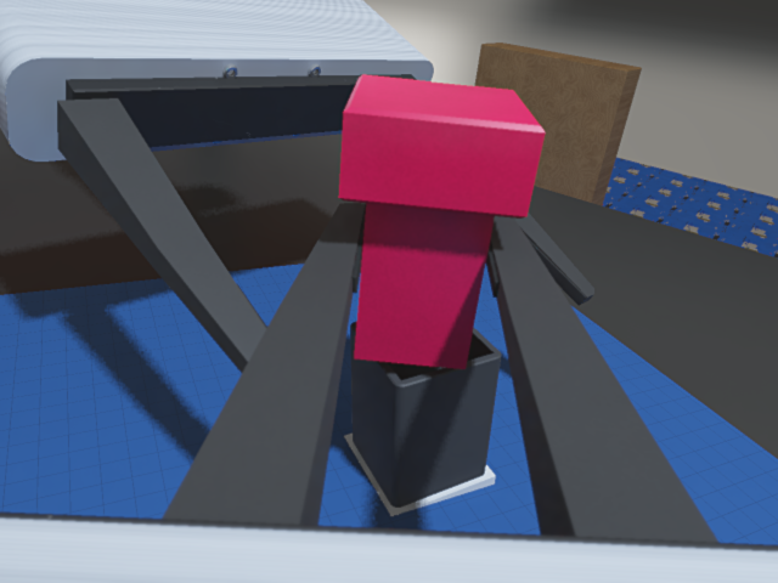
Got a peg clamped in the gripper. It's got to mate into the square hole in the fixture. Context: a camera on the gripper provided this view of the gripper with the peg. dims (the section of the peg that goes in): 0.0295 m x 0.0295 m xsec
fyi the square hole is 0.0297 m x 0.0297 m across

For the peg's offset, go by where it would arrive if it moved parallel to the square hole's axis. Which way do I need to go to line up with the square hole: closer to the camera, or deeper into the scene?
Deeper into the scene.
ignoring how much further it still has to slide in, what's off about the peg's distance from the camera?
it's too close
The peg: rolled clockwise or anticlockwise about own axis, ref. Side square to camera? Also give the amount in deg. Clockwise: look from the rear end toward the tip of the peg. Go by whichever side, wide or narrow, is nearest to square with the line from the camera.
Anticlockwise, 4°
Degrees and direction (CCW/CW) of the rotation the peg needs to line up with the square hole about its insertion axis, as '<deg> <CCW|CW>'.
28 CCW
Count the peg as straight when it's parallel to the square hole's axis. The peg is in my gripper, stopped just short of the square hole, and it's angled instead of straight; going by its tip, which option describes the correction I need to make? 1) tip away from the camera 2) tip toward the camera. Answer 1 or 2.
1
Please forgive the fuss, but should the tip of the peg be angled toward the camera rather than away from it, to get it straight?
No
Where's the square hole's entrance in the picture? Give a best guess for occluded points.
x=423, y=338
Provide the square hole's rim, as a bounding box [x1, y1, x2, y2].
[356, 303, 494, 380]
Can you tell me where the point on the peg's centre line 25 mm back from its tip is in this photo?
x=420, y=254
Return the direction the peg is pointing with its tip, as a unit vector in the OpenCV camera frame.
[-0.09, 0.87, 0.49]
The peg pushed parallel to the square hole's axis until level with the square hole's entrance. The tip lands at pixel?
x=409, y=346
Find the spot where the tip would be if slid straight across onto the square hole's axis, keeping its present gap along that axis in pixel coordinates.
x=424, y=325
